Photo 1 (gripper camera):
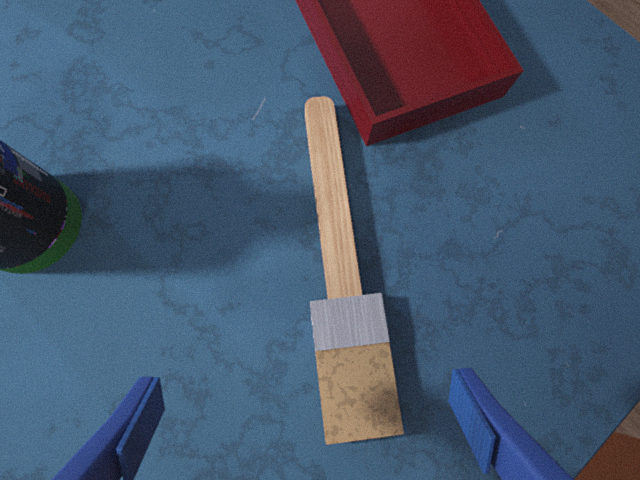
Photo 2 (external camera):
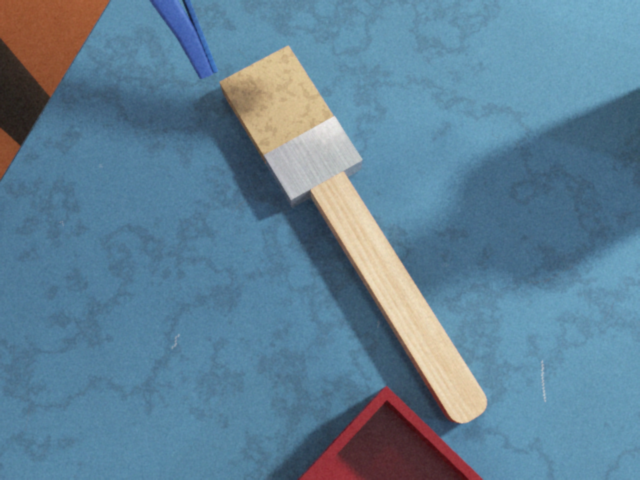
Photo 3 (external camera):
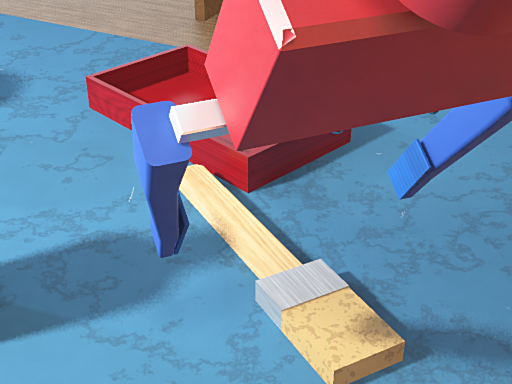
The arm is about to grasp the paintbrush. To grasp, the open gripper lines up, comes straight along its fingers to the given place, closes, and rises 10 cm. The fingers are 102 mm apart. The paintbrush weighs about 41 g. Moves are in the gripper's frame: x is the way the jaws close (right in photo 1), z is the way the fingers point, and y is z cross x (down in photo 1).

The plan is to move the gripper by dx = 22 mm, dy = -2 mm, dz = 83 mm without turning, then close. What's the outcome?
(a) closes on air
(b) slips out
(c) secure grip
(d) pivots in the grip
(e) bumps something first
c

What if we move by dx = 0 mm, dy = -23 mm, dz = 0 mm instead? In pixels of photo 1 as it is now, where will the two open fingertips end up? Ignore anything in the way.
[153, 337] and [457, 330]

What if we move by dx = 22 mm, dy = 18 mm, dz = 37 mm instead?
[244, 366] and [466, 361]

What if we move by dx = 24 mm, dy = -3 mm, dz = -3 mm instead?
[228, 390] and [519, 382]
